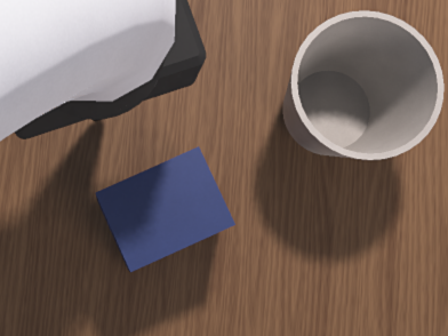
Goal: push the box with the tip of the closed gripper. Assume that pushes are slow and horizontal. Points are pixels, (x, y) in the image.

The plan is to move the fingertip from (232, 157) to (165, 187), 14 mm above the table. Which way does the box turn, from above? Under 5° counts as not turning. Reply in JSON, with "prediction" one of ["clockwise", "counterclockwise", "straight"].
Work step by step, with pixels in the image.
In the image, it goes mostly left.
The center of mass is at (161, 211).
The push's line passes above the center of mass.
Pushing left, above the center of mass, turns it counterclockwise.
Answer: {"prediction": "counterclockwise"}
